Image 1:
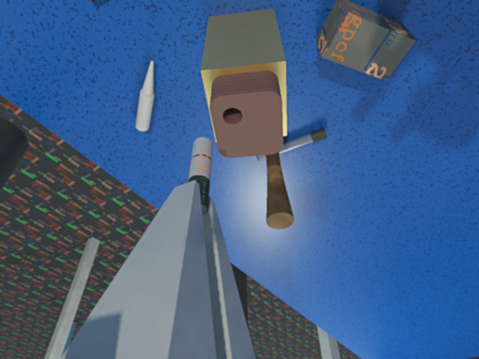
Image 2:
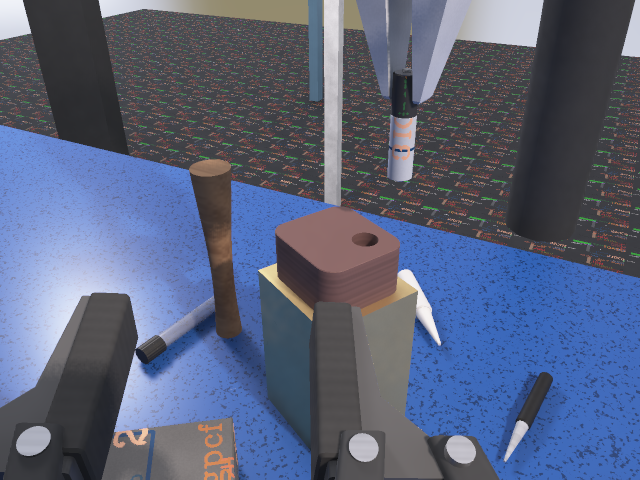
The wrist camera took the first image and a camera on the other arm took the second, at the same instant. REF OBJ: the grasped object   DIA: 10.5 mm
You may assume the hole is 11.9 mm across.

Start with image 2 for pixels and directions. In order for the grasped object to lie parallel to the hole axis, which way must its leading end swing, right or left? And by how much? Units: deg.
0°
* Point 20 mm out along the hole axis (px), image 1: (232, 137)
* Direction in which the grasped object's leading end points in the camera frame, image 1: [0.00, -0.73, 0.68]
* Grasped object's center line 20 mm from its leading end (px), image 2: (402, 131)
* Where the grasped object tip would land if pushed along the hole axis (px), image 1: (206, 114)
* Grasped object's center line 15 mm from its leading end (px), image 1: (201, 164)
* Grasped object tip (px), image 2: (399, 176)
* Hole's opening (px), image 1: (232, 116)
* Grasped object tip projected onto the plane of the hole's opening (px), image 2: (395, 232)
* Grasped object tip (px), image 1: (203, 144)
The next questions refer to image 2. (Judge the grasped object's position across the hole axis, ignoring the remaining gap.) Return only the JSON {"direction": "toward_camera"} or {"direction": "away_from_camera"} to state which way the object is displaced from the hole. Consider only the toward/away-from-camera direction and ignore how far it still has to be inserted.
{"direction": "away_from_camera"}
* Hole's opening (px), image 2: (365, 239)
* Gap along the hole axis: 27.5 mm
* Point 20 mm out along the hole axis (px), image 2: (366, 199)
